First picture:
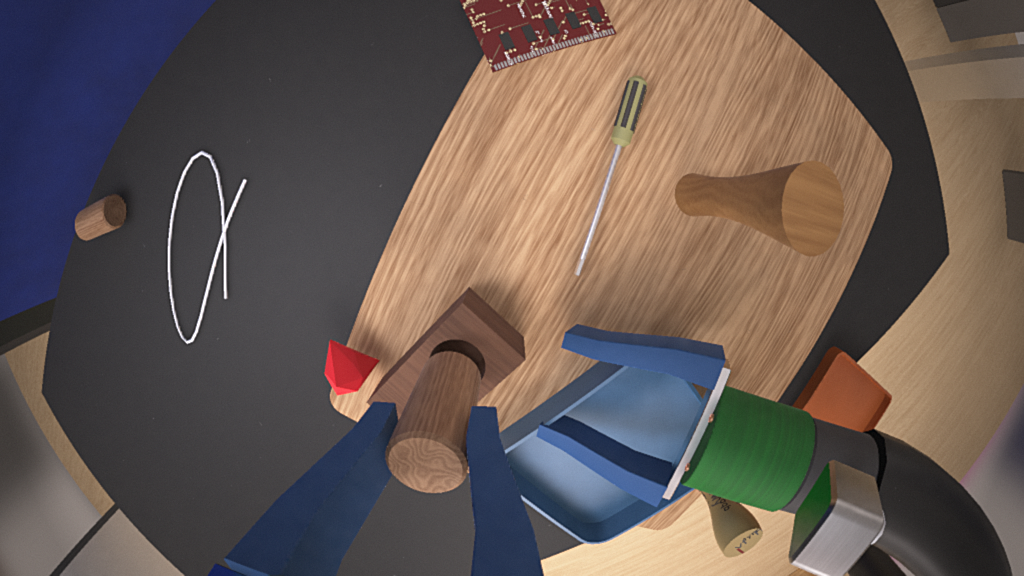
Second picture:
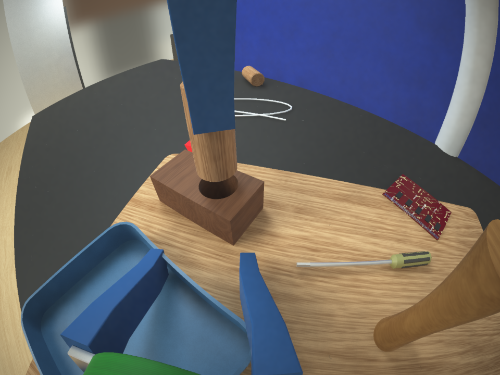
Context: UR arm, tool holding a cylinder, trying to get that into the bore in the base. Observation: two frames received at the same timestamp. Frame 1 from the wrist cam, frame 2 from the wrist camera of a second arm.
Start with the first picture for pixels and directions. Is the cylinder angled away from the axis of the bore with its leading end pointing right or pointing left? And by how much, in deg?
0°
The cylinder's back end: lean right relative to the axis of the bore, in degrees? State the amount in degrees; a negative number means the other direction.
0
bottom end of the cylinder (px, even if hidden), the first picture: (451, 376)
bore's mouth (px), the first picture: (456, 365)
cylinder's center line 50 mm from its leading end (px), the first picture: (434, 434)
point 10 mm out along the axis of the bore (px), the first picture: (454, 374)
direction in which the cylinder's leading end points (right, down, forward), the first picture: [0.00, -0.26, 0.97]
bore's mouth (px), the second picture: (218, 184)
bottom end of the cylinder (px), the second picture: (217, 169)
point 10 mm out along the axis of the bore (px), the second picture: (216, 175)
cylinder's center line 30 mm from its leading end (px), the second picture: (212, 135)
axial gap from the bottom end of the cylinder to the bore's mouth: 14.5 mm
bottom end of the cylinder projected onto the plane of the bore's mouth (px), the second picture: (219, 183)
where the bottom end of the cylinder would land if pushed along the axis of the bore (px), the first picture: (455, 364)
